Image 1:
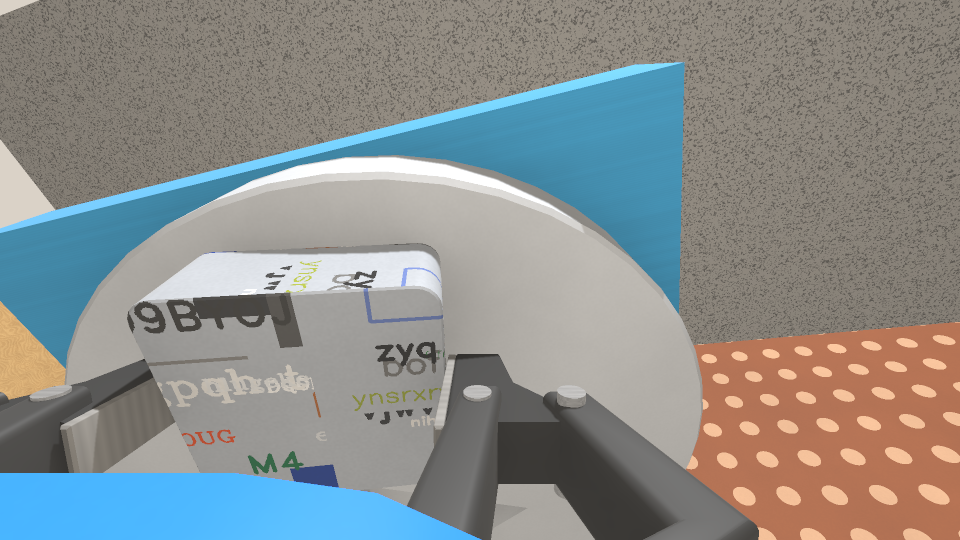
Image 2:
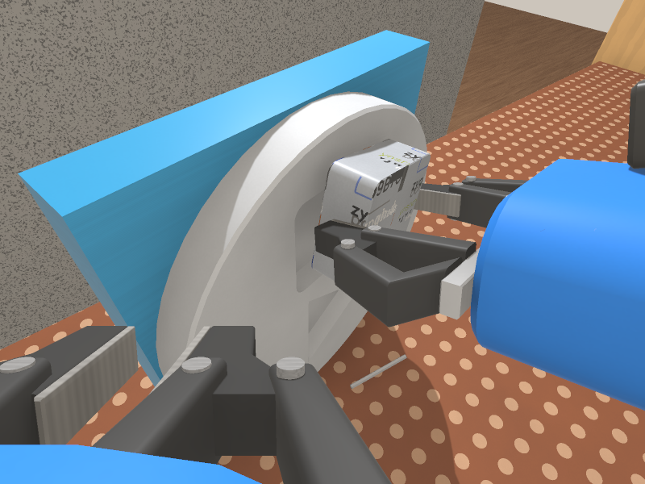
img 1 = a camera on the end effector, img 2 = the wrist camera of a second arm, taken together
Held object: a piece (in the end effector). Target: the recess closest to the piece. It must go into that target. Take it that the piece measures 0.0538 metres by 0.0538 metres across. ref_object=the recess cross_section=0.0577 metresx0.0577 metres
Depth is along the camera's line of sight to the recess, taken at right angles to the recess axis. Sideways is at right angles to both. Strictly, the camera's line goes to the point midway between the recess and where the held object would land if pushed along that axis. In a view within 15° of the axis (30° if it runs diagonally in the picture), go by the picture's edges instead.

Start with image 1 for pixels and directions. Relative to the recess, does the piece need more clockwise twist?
No.
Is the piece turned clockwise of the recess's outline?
Yes.
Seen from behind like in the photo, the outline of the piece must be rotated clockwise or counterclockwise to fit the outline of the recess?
counterclockwise
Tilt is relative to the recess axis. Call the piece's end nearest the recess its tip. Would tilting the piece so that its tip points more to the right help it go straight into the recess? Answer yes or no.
yes
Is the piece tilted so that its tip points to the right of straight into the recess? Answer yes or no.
no
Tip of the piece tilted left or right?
Left
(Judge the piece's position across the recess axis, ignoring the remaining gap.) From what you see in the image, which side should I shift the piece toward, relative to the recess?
The right
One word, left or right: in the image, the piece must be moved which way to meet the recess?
right
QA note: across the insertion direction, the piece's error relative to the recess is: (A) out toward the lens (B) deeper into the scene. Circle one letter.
A
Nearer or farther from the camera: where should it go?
farther
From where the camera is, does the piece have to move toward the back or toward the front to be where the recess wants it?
back
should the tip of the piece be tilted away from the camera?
no
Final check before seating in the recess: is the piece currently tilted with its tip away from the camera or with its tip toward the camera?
It is tilted with its tip 3° away from the camera.
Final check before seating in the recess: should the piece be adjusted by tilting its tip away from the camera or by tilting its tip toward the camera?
It should be adjusted by tilting its tip 3° toward the camera.
